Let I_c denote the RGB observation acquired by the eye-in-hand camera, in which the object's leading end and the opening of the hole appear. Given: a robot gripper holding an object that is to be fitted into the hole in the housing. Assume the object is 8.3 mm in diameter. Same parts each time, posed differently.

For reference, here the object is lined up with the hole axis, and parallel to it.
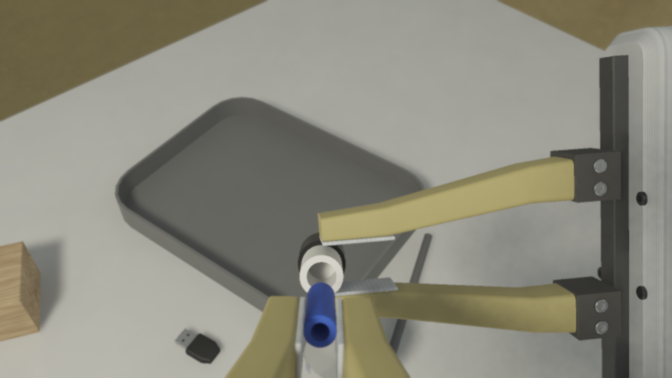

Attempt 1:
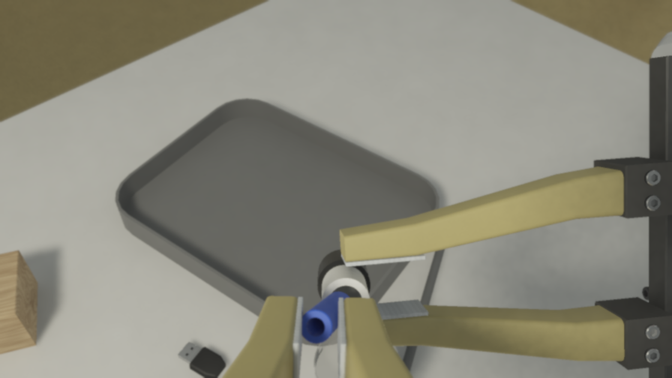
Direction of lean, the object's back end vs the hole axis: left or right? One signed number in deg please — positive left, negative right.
11
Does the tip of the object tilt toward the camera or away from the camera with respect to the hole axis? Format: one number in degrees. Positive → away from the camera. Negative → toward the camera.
8
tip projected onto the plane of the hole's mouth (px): (338, 303)

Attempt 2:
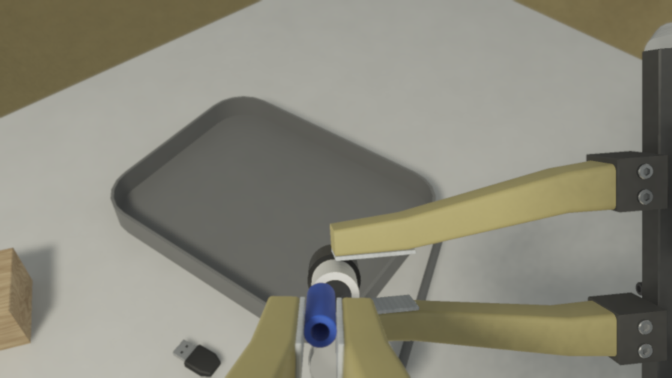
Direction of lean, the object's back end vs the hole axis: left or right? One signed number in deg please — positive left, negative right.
0
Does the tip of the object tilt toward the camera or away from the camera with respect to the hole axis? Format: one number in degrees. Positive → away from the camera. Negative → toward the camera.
0
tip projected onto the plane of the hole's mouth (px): (321, 295)

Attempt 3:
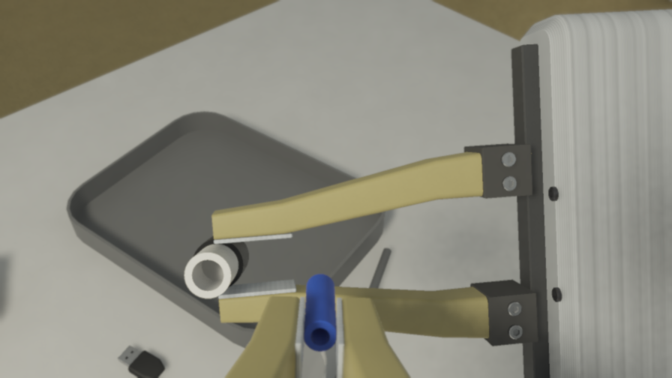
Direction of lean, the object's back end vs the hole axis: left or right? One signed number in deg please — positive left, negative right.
0
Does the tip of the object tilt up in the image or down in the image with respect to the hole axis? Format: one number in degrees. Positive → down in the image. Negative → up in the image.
-10
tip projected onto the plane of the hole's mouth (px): (320, 279)
